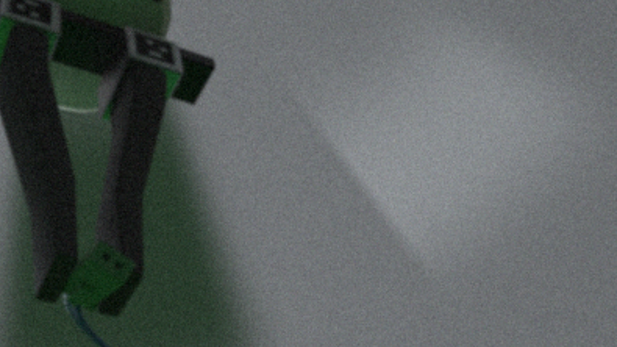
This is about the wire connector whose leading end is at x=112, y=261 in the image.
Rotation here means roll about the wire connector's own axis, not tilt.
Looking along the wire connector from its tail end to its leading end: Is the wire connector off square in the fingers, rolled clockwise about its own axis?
no
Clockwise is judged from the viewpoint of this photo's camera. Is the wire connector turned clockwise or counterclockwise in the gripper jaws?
clockwise
